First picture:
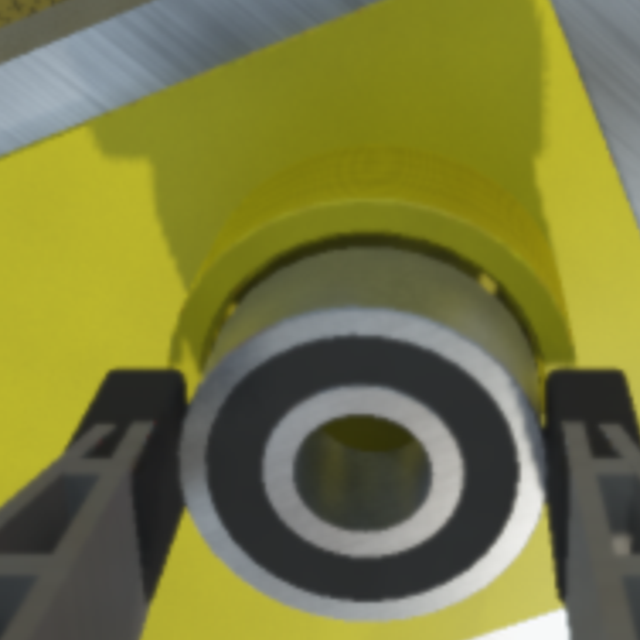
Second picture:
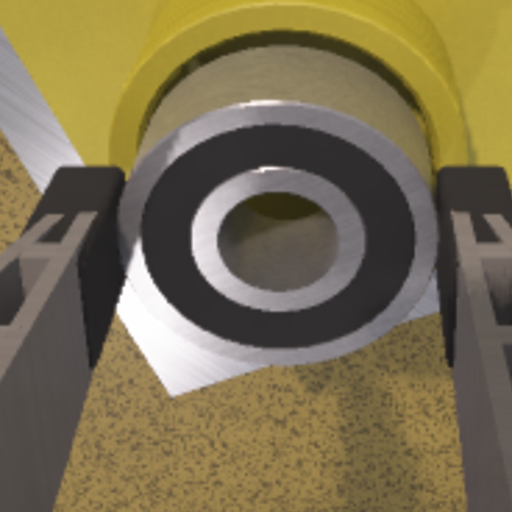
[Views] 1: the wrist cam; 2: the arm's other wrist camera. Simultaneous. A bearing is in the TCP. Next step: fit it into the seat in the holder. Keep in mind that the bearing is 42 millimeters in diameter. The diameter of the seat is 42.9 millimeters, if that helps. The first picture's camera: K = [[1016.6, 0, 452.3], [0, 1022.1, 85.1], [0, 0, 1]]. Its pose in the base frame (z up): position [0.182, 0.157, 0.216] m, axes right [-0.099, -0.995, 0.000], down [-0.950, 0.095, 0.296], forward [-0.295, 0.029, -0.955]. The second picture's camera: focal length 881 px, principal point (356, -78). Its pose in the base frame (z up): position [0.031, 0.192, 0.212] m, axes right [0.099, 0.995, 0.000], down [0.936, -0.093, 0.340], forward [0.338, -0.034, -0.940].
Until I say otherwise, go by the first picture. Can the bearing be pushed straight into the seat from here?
Yes. It's lined up and straight, so push it straight in.
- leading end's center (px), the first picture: (373, 398)
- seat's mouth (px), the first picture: (372, 390)
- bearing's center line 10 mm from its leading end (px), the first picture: (366, 449)
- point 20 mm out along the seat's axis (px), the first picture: (359, 497)
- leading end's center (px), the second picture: (285, 174)
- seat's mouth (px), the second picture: (288, 165)
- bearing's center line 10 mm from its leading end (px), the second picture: (280, 220)
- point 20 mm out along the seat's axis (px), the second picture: (276, 261)
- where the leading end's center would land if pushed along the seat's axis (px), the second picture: (286, 166)
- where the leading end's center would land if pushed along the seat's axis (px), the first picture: (374, 389)
